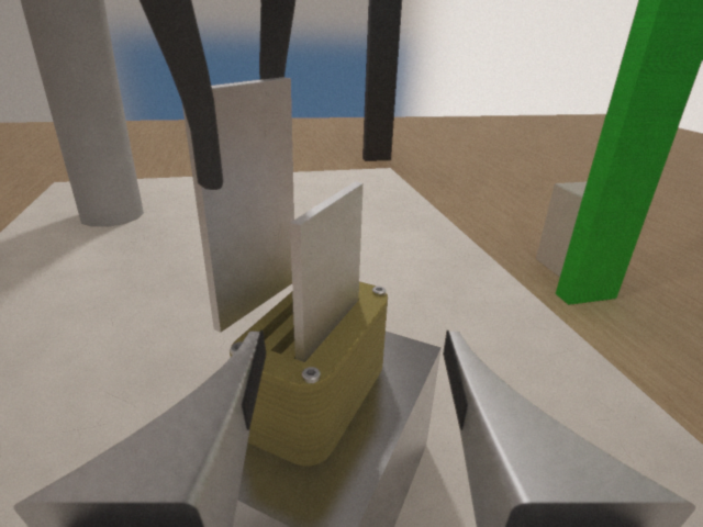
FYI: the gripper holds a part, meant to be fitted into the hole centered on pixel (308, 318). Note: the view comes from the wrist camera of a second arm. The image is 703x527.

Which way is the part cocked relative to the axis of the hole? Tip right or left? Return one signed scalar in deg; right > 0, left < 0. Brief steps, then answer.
Tip at [258, 303]
50 mm back along its center line: [250, 192]
If it were straight, that would be at [249, 191]
The difference has a component of 1.1 px right
At about 2.75 px/mm, that's 1.1 / 2.75 = 0.4 mm
Its upper end leans asin(0.4 / 50) = 0° that way
Final answer: 0
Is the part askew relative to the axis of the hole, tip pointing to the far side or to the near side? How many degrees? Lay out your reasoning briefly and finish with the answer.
Tip at [258, 303]
50 mm back along its center line: [250, 192]
If it were straight, that would be at [249, 191]
The difference has a component of 0.9 px to the near side
At about 0.88 px/mm, that's 0.9 / 0.88 = 1.0 mm
Its upper end leans asin(1.0 / 50) = 1° that way, so its tip points to the far side
Final answer: Far side, 1°
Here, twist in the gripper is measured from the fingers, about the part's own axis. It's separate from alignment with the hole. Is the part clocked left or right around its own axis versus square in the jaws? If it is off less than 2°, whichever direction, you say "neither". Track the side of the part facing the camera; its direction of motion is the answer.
Left
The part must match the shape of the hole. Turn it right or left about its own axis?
Right
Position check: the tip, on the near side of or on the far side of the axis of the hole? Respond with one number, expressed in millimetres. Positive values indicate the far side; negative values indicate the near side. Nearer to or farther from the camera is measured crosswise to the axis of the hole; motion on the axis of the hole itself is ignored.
13.2
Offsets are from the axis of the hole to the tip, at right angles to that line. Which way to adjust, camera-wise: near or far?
Near.
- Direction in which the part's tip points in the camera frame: [-0.04, 0.87, 0.48]
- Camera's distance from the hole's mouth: 18.4 cm
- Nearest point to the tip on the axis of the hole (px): [308, 317]
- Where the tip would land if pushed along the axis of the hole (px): [258, 304]
